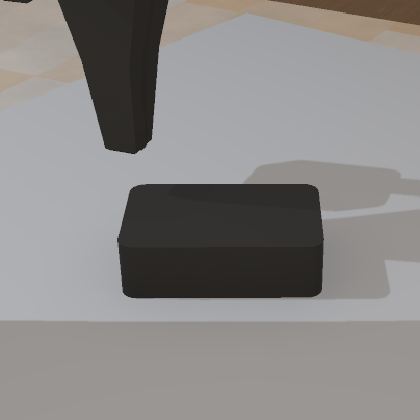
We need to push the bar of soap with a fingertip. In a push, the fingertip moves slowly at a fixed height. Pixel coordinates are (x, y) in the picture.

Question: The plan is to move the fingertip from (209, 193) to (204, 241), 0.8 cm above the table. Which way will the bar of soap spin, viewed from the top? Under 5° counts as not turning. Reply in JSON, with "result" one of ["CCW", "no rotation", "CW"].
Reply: {"result": "CCW"}
